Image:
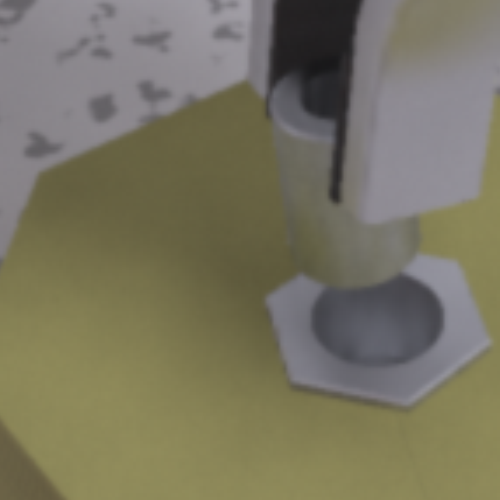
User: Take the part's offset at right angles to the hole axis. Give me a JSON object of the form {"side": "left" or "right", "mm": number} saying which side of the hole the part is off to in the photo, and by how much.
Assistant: {"side": "left", "mm": 2.7}

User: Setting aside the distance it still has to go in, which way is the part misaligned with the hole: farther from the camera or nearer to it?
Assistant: Farther

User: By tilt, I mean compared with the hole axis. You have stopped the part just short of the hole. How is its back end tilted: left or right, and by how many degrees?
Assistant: Left, 5.2°
